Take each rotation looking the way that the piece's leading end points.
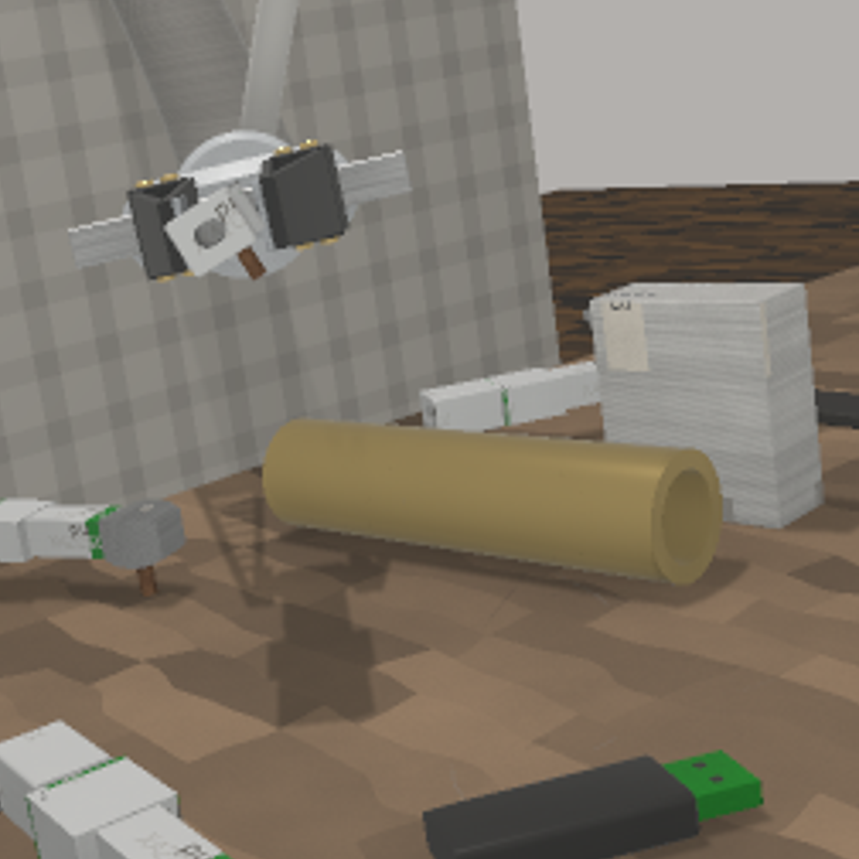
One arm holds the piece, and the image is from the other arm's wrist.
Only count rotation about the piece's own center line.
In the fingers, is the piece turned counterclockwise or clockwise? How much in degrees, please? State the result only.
19.7° clockwise
